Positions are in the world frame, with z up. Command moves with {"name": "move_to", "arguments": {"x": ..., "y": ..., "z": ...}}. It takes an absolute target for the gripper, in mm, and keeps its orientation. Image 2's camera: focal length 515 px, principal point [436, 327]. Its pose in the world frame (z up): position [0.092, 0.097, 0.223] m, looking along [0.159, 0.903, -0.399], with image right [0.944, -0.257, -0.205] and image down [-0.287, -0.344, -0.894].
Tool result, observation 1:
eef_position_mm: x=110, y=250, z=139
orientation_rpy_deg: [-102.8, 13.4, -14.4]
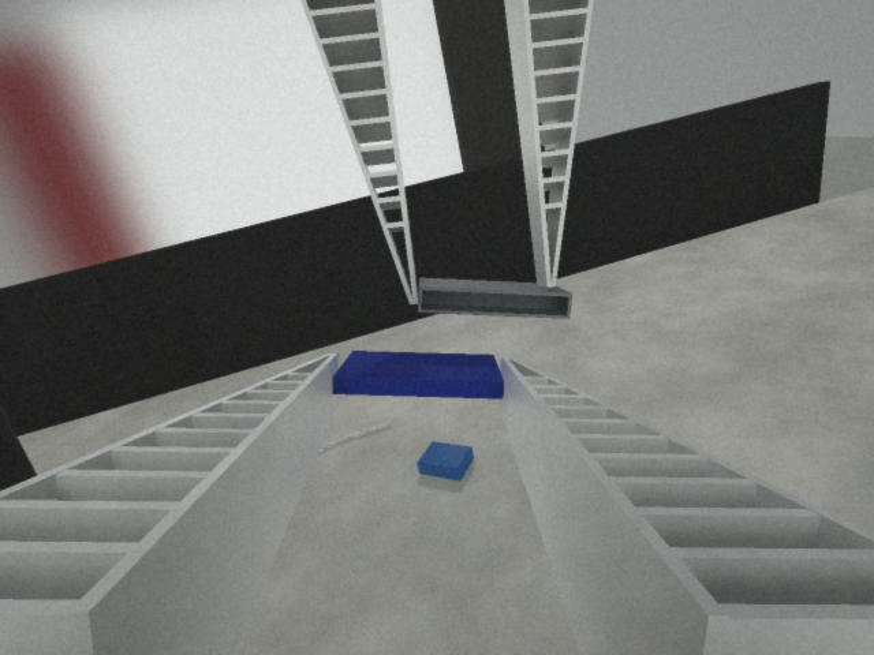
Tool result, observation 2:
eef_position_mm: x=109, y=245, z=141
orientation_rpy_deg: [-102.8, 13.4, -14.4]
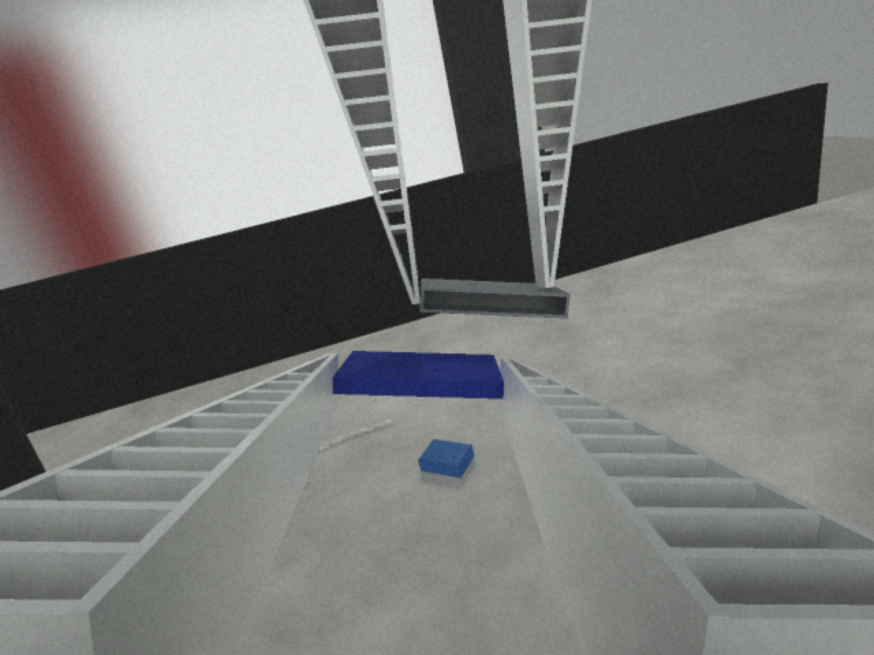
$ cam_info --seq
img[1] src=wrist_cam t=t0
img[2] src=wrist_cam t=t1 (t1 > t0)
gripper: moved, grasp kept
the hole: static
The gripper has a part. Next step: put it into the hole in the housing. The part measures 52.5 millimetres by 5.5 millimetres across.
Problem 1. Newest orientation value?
[-102.8, 13.4, -14.4]
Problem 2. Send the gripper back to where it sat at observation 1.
{"name": "move_to", "arguments": {"x": 110, "y": 250, "z": 139}}
